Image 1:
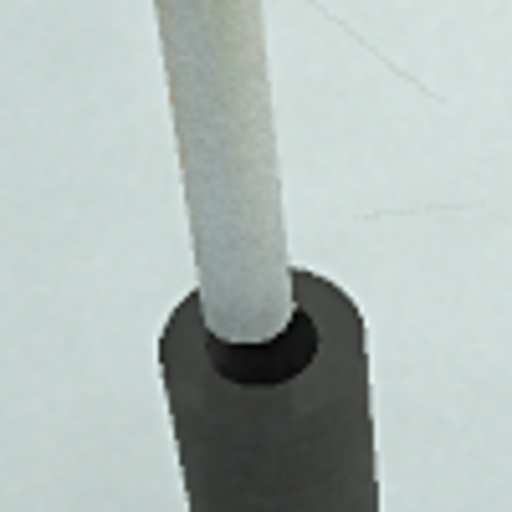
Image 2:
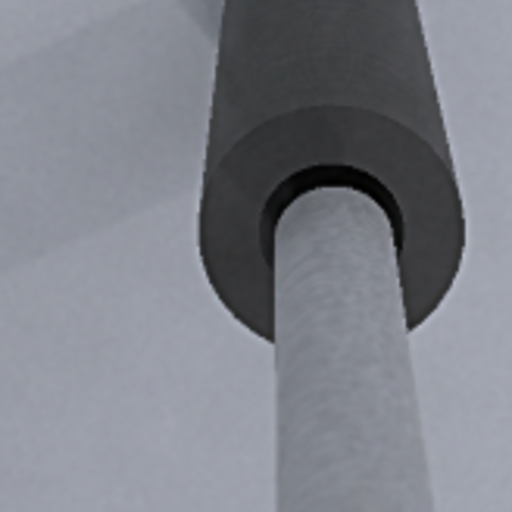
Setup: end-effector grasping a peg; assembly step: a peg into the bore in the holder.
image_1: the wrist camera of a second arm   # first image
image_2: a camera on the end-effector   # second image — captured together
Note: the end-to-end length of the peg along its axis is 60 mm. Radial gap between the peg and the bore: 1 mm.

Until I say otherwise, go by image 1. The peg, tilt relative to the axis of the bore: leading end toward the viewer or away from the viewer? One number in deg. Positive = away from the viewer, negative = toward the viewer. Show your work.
If it were straight, the peg would be seen about 41° from end-on
It's seen about 41° from end-on
Its back end leans 41 - 41 = 0°
So: 0

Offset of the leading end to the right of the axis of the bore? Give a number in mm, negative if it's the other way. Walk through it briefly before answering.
Leading end at (248, 309), bore at (262, 342)
Gap along the axis ≈ 3.8 mm
Pushed straight in, it lands at (252, 338)
Its miss has a component of 9.1 px to the left
Scale that way ≈ 11.9 px/mm
Offset = 9.1 / 11.9 = 0.8 mm
So: -0.8

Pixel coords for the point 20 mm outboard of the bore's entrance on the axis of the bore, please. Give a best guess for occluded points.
(238, 176)

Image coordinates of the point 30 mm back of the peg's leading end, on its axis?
(212, 35)

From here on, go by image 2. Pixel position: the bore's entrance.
(331, 232)

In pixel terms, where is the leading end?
(333, 242)

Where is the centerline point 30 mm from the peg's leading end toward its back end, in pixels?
(355, 508)

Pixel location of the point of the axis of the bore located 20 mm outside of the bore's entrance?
(339, 382)

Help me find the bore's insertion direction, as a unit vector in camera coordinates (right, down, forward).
[0.01, -0.18, 0.98]

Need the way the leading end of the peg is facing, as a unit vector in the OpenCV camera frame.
[0.00, -0.19, 0.98]

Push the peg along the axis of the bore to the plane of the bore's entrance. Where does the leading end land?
(332, 218)
